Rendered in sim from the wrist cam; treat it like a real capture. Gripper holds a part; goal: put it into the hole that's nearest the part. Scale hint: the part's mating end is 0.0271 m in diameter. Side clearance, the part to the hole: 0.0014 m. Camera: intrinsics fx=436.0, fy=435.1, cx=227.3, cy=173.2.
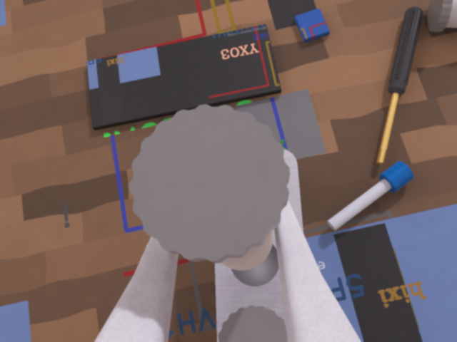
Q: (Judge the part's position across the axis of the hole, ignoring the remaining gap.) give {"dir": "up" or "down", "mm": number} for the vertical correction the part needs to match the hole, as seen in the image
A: {"dir": "down", "mm": 4.1}
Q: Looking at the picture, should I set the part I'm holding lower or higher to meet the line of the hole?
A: lower
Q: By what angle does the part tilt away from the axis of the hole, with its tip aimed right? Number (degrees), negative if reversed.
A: 0
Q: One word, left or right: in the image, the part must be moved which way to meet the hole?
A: right
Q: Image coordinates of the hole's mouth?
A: (254, 260)
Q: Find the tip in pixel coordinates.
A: (241, 239)
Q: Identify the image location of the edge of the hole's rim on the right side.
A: (279, 260)
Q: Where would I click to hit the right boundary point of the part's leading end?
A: (269, 238)
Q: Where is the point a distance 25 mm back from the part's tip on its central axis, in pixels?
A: (237, 231)
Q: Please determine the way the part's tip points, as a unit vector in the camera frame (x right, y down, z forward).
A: [0.10, 0.26, 0.96]
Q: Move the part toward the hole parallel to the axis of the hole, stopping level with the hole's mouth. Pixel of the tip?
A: (249, 253)
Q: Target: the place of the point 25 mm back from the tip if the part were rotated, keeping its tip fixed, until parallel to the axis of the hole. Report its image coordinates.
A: (237, 231)
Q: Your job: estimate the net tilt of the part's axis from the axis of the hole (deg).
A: 0
